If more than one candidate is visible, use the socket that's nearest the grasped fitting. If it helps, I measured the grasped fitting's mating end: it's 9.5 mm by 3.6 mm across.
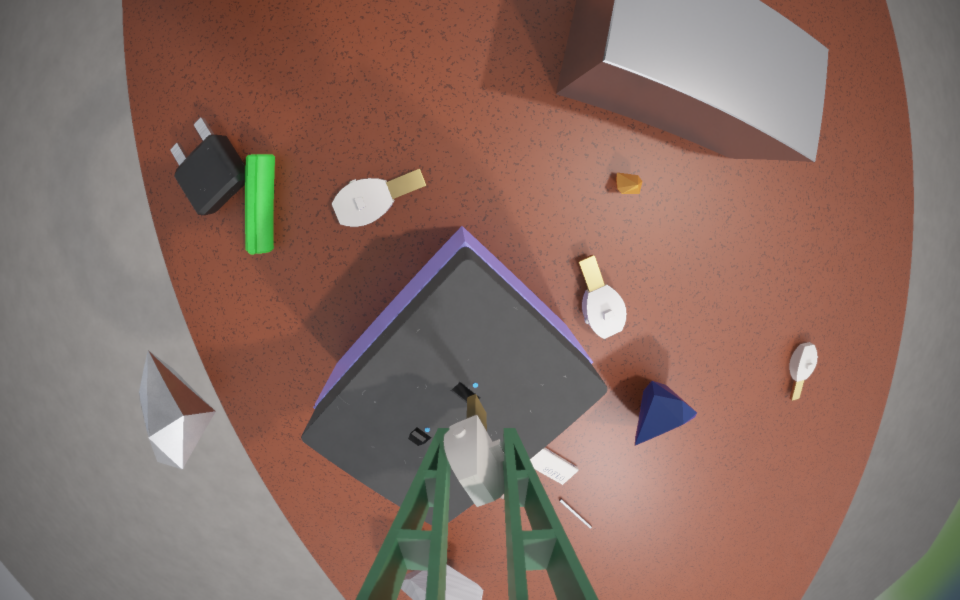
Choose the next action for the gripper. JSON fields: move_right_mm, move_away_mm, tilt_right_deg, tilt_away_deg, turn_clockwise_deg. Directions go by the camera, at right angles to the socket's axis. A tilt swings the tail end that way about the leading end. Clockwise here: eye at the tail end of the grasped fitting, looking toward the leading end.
{"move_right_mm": -4.0, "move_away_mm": -1.0, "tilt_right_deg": 3, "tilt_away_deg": 1, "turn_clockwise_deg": -21}

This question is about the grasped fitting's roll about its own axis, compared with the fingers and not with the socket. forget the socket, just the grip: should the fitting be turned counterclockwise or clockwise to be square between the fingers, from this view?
clockwise

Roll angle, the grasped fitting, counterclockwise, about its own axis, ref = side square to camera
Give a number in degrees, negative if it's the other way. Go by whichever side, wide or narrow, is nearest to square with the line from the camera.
+26

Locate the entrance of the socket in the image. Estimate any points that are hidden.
(465, 394)

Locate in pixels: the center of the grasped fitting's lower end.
(476, 404)

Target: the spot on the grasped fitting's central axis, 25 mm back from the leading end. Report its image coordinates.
(476, 441)

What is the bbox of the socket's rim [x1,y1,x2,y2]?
[451, 382, 479, 405]

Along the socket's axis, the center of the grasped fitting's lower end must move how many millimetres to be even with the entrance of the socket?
7.4 mm

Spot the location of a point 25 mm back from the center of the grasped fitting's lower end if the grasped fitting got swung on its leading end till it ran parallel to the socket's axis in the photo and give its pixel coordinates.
(481, 442)

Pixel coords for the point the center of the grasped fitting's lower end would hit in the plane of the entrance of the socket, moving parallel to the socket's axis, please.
(475, 395)

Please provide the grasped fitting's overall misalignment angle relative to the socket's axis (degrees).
4
